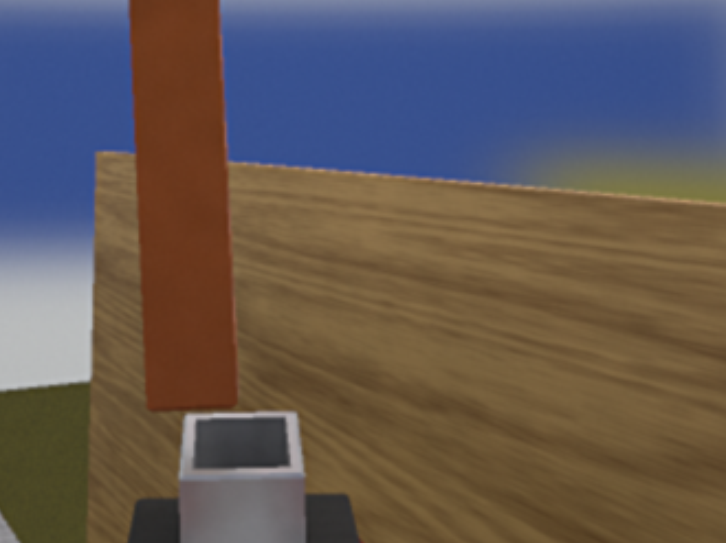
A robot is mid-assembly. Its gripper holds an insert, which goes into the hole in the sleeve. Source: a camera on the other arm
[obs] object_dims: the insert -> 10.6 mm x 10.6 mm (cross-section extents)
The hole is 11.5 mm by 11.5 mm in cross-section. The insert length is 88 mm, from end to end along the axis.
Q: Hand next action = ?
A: Tilt the insert's rear end 10° toward the viewer, pivoting on its tip. Move the insert 5.5 mm to the right. Then slide it straight in.
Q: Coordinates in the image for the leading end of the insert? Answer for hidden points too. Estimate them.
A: (194, 397)
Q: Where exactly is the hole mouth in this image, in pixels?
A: (241, 441)
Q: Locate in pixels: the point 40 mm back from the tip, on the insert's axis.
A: (179, 66)
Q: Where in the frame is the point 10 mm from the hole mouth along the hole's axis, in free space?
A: (239, 363)
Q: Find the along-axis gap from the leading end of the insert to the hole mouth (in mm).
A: 5.8 mm
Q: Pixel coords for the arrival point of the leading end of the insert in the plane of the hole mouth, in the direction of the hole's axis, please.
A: (195, 442)
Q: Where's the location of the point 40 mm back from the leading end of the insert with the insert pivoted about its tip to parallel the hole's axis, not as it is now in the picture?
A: (187, 72)
